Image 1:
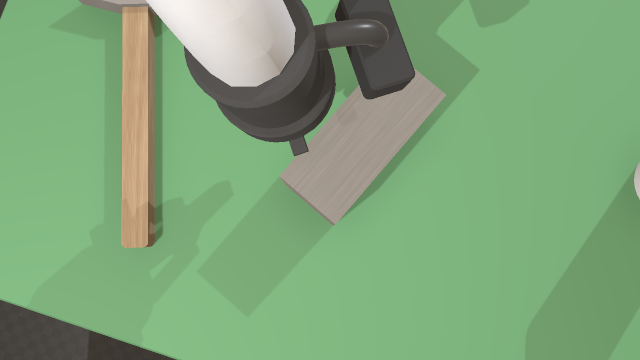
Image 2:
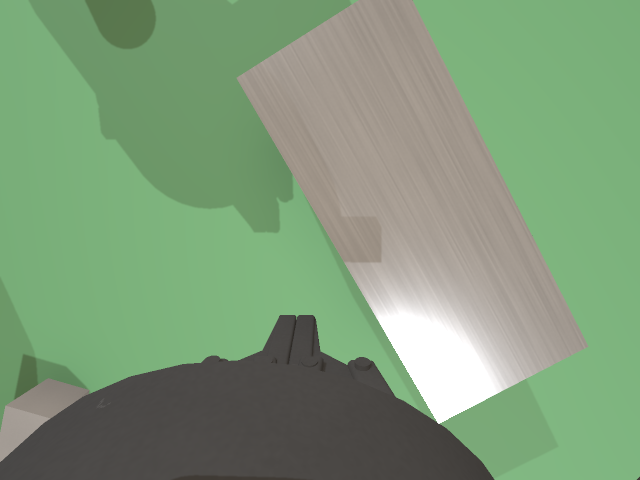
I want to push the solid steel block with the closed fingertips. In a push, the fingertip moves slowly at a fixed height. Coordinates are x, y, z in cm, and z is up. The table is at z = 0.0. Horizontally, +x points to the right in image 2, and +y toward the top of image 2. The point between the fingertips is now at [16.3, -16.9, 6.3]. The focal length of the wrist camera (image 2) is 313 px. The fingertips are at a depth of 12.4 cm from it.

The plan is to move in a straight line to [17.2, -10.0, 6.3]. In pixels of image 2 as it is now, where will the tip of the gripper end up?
[320, 153]

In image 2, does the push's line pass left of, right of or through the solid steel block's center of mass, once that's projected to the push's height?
Left of it

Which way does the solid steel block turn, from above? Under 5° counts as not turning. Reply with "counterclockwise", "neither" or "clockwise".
clockwise

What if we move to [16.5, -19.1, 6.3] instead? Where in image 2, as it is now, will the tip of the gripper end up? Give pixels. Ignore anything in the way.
[303, 385]

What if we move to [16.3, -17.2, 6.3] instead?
[297, 341]
